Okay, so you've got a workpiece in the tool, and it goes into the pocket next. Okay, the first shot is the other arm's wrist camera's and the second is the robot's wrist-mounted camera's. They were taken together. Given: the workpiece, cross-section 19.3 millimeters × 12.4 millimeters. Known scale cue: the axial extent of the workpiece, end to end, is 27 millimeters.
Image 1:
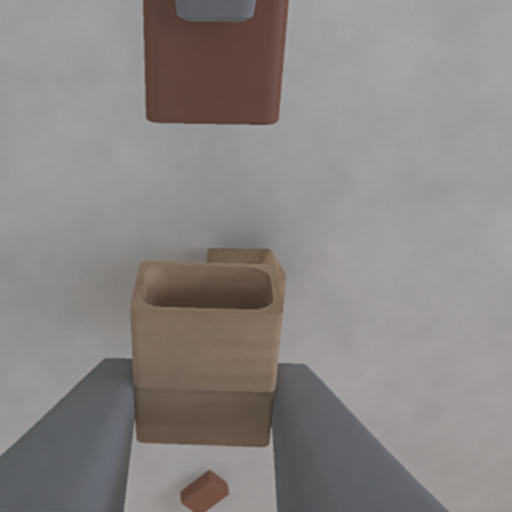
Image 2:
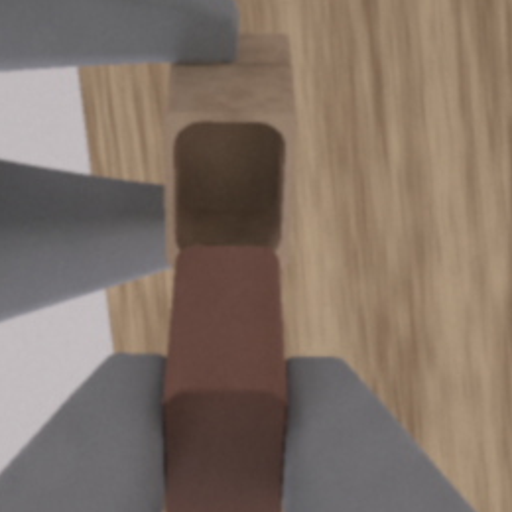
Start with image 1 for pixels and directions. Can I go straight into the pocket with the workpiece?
Yes. It's lined up and straight, so slide it straight in.

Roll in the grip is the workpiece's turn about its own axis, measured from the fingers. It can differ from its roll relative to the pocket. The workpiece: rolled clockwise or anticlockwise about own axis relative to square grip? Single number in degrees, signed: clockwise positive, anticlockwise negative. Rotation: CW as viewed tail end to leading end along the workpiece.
0
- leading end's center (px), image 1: (212, 113)
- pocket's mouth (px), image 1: (207, 285)
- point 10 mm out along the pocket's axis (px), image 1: (208, 232)
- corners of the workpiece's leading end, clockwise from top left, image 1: (151, 103), (273, 105), (280, 125), (144, 123)
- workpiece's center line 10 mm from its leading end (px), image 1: (214, 41)
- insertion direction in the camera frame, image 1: [-0.01, 0.84, 0.55]
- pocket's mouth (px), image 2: (228, 194)
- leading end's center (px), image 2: (226, 312)
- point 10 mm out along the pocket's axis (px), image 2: (228, 230)
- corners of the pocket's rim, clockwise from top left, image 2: (173, 121), (287, 122), (280, 261), (175, 260)
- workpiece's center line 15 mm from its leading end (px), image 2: (225, 390)
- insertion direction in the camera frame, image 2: [0.05, -0.59, 0.80]
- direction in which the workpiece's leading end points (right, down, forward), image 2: [0.05, -0.59, 0.80]
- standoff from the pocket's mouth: 29.2 mm
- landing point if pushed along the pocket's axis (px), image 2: (228, 194)
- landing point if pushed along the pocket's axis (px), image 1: (207, 285)
